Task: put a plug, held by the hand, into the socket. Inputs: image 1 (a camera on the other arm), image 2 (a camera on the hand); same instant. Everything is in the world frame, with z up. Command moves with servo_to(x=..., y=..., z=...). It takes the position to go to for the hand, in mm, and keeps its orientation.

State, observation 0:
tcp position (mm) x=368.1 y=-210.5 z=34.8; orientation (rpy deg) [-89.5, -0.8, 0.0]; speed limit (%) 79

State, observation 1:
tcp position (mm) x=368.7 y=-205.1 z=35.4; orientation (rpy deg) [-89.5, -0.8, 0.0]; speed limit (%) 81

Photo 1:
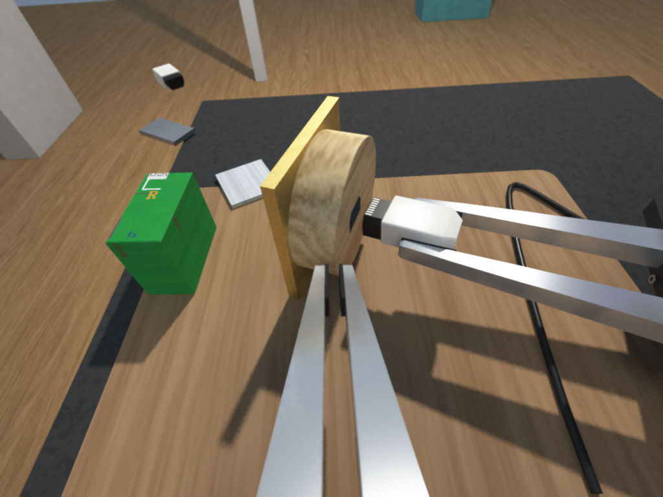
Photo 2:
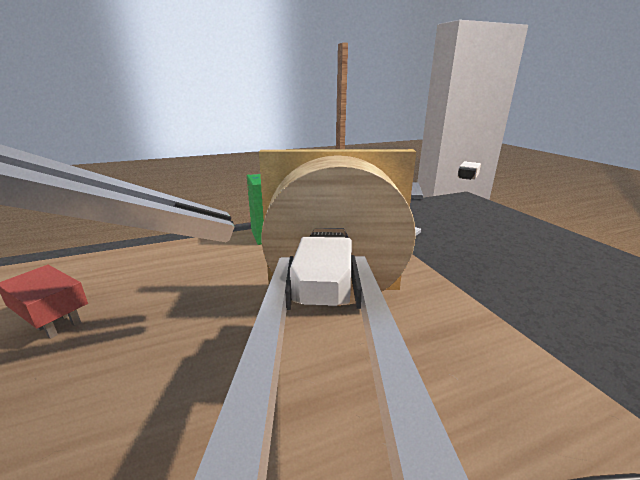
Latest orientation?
[-89.5, -0.8, 0.0]

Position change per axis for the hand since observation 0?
x=0.6 y=5.4 z=0.6

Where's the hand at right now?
x=368.7 y=-205.1 z=35.4
